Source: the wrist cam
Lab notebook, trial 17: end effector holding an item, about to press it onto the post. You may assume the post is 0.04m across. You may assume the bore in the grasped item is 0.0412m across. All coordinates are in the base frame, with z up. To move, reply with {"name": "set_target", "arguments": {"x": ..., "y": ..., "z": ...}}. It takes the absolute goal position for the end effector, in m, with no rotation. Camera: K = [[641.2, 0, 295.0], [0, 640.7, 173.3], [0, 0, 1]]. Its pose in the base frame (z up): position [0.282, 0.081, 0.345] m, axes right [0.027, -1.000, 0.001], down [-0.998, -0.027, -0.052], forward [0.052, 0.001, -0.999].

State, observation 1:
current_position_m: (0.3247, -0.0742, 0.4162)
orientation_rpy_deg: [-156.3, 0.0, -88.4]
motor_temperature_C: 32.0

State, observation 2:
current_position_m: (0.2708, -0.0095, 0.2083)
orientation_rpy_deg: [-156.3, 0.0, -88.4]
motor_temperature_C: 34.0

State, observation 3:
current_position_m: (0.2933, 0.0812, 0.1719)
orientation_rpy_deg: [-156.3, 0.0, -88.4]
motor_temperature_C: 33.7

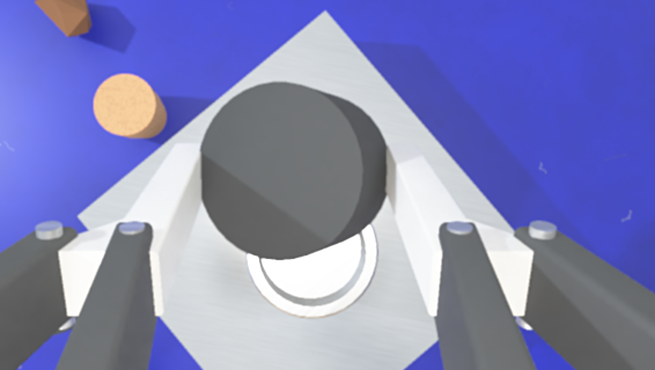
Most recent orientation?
[-156.3, 0.0, -88.4]
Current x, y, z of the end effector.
(0.2933, 0.0812, 0.1719)
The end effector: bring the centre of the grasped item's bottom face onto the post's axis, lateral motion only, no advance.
{"name": "set_target", "arguments": {"x": 0.2694, "y": 0.0814, "z": 0.1719}}
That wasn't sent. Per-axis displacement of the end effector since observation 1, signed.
(-0.0314, 0.1554, -0.2443)
